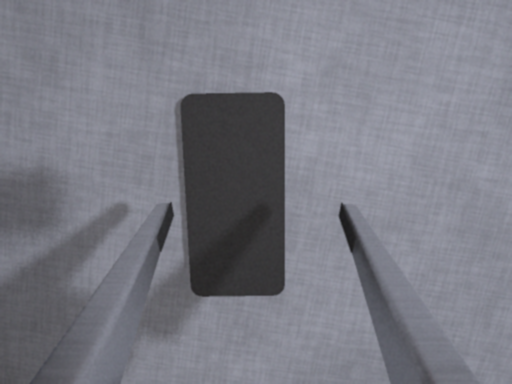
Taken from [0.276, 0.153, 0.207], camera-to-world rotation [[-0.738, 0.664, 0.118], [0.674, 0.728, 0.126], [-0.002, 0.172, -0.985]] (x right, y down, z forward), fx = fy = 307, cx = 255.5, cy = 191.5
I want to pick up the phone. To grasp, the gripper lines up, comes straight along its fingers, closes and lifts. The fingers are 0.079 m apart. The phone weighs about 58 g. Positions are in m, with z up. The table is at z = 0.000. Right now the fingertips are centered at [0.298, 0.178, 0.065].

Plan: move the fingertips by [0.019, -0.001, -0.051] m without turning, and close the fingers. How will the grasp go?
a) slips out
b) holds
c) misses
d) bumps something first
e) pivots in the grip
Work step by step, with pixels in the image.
Open fingertips: [172, 208] and [294, 208]
Their height above the table: 0.014 m
Way in: clear.
Between the pads: nothing. They close 0.004 m short of it.
Answer: c

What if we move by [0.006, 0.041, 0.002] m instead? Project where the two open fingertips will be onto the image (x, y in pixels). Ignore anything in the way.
[223, 278] and [386, 279]

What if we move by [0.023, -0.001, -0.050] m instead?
[167, 213] and [290, 213]

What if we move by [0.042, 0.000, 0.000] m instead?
[113, 264] and [274, 265]

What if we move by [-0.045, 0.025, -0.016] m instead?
[276, 178] and [428, 179]

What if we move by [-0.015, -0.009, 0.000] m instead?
[181, 173] and [351, 174]

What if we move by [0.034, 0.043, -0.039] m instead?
[200, 279] and [325, 279]
